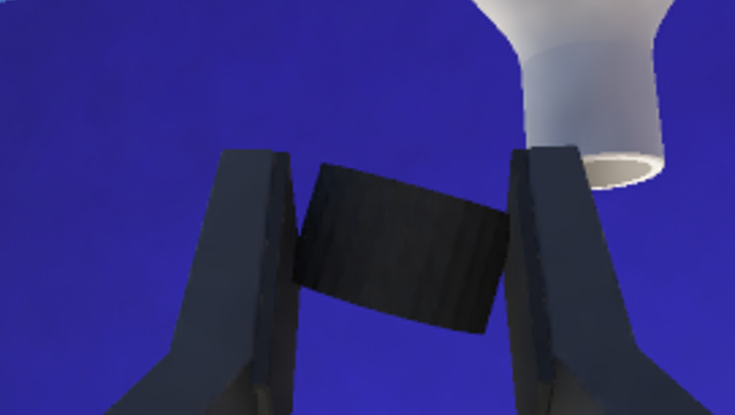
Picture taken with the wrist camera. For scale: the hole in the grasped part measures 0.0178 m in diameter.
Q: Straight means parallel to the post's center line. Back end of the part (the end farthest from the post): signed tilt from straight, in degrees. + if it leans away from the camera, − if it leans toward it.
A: 9°
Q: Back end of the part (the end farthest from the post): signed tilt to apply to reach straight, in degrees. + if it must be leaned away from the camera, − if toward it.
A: -9°
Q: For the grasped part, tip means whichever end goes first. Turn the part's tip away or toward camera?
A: away
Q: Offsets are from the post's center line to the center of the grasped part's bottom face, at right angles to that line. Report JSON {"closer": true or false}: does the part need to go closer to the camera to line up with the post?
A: {"closer": false}
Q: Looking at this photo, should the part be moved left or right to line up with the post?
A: It should be moved right.
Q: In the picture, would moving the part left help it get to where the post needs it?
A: No
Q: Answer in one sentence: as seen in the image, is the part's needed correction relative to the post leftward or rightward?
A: Its needed correction is rightward.
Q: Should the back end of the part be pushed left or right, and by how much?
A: Right, 18°
